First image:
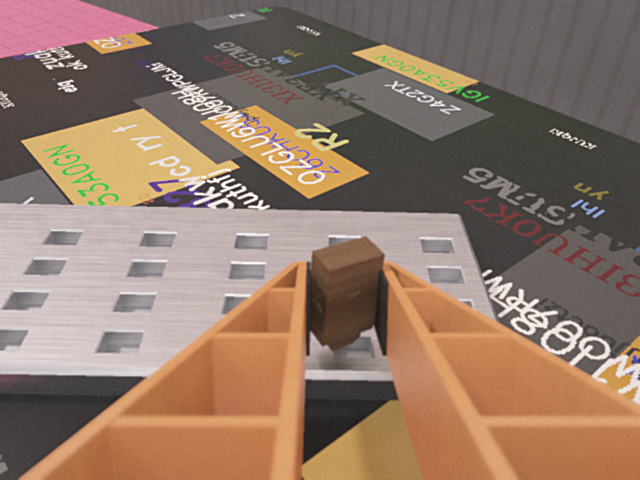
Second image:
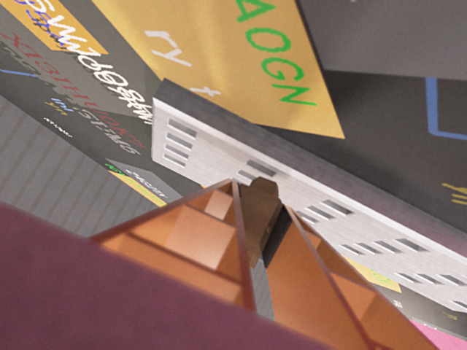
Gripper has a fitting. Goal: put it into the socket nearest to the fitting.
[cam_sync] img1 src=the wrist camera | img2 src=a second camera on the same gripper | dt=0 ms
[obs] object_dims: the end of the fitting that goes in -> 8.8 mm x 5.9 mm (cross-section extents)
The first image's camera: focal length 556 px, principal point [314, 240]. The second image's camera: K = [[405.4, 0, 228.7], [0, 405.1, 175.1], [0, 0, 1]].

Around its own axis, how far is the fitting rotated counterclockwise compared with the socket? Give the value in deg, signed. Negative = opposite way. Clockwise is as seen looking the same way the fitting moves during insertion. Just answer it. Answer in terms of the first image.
28
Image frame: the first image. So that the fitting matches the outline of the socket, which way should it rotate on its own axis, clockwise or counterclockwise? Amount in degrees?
Clockwise, 28°
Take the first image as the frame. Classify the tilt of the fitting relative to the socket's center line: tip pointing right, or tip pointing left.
Left
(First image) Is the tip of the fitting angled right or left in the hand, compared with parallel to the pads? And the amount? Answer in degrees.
Left, 3°
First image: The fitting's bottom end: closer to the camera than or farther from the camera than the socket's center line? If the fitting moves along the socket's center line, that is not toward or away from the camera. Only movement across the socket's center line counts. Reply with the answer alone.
Closer
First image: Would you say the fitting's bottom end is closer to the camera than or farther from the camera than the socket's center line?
Closer
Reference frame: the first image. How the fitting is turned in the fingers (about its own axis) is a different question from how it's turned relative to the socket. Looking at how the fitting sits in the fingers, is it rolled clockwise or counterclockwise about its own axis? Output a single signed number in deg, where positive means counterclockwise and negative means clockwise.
29
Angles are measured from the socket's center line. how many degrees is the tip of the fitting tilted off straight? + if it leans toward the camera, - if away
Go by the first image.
+2°
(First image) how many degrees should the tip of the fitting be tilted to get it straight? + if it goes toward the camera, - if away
-2°
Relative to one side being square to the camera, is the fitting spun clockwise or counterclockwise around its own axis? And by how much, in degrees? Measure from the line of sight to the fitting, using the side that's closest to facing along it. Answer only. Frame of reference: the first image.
Counterclockwise, 36°
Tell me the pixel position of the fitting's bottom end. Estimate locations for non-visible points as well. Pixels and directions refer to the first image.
[338, 341]
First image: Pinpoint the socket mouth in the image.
[352, 345]
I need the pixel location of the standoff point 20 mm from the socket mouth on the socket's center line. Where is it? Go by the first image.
[358, 287]
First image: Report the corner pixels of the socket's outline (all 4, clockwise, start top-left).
[332, 334], [370, 335], [373, 356], [333, 356]
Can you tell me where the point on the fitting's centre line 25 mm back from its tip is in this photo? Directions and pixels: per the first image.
[347, 263]
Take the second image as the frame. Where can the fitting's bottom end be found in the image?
[269, 181]
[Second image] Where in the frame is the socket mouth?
[261, 169]
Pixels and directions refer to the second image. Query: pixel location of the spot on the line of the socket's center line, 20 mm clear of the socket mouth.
[236, 222]
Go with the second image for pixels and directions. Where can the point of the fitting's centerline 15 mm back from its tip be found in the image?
[249, 221]
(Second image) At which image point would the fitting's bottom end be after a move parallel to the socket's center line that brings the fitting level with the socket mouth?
[272, 173]
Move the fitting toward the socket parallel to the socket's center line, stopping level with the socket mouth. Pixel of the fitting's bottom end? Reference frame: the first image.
[337, 349]
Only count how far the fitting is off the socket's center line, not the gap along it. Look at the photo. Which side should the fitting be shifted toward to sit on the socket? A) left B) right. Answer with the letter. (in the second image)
A
